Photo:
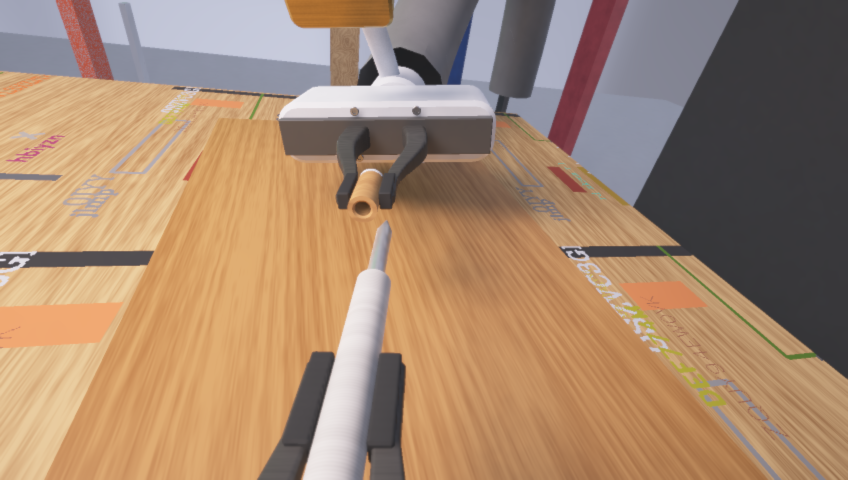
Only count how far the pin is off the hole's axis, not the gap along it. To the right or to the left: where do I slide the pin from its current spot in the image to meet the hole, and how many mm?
To the left, 9.4 mm
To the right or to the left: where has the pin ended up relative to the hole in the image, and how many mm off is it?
To the right, 9.4 mm
